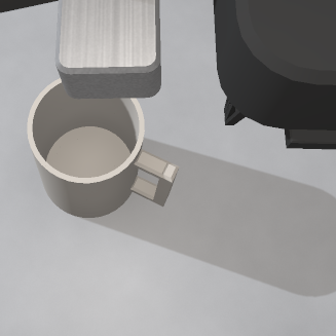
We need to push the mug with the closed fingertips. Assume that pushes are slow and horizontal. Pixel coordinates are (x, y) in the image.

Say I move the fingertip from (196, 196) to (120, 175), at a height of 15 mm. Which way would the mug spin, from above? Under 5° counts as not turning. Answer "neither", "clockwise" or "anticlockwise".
neither
